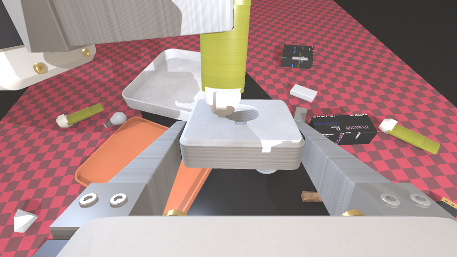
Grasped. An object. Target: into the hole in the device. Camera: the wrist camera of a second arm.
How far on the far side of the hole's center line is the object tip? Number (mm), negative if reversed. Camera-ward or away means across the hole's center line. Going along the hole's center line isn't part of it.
1.0
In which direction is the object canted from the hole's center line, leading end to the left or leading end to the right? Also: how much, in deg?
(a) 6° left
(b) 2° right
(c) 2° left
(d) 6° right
c
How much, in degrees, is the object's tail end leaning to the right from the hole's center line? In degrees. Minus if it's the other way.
2
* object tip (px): (222, 110)
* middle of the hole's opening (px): (240, 112)
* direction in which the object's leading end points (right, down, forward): [-0.03, 0.86, 0.51]
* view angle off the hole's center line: 63°
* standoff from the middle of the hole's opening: 0.7 mm
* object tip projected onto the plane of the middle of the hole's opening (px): (222, 111)
